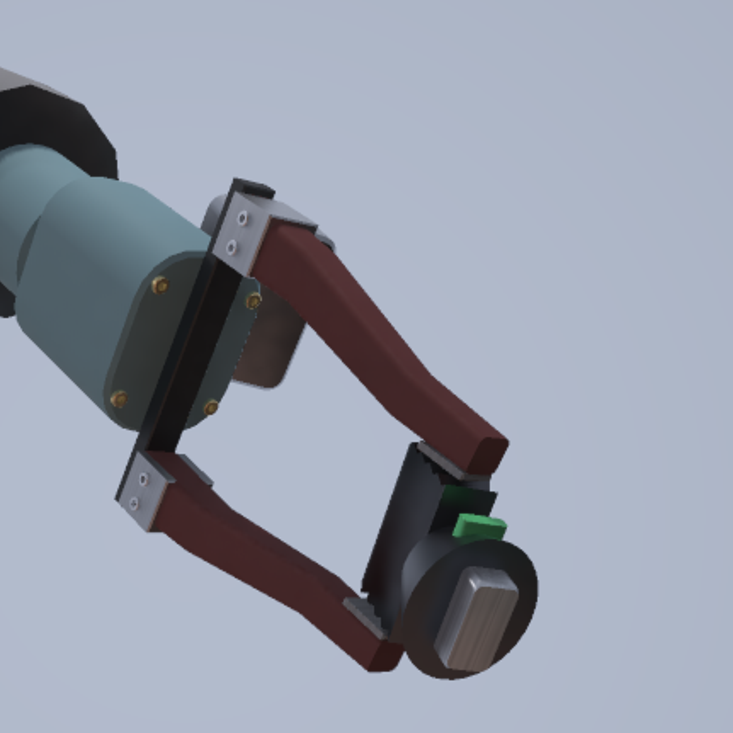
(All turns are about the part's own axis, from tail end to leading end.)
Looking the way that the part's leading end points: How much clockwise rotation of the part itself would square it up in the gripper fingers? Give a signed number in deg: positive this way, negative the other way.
-6
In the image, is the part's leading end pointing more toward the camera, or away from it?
Toward
